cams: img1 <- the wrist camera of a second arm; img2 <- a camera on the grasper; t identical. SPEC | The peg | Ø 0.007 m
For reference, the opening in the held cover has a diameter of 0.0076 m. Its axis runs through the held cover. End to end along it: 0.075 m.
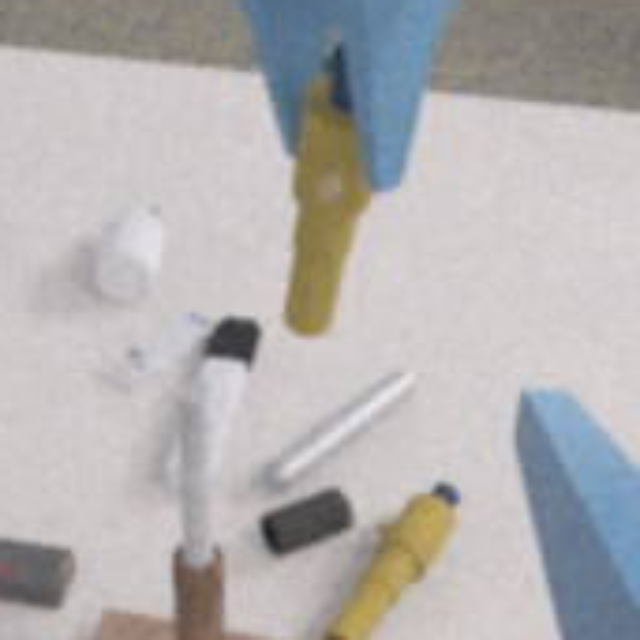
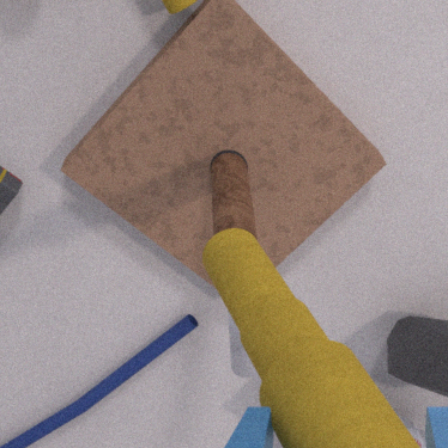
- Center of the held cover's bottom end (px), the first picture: [307, 319]
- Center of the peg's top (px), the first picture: [194, 390]
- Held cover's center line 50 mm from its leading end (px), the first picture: [338, 155]
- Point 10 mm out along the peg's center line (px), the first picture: [193, 352]
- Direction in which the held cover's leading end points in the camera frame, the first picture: [-0.04, 0.65, 0.76]
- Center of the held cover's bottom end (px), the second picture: [230, 253]
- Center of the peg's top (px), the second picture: [247, 365]
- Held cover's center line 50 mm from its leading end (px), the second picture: [336, 426]
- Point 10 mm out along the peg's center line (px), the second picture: [249, 393]
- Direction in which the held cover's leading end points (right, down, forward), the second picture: [-0.42, -0.60, 0.69]
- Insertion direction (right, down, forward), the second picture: [-0.16, -0.58, 0.80]
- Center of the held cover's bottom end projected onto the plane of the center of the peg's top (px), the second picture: [229, 239]
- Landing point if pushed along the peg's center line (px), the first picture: [307, 340]

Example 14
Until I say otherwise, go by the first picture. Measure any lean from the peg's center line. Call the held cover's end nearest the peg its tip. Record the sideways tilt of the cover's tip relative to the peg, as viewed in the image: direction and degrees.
Left, 5°

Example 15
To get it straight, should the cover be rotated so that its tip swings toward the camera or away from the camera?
Toward the camera

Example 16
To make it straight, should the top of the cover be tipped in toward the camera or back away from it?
It should be tipped 15 degrees back away from the camera.

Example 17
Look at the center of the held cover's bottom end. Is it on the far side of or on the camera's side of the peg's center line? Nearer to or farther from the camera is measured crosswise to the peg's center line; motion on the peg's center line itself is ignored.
Far side

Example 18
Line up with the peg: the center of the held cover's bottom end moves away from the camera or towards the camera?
Towards

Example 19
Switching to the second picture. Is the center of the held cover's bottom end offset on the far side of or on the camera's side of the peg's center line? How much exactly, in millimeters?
Camera's side, 31.0 mm

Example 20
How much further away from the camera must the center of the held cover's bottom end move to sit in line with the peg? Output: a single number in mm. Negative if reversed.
31.0
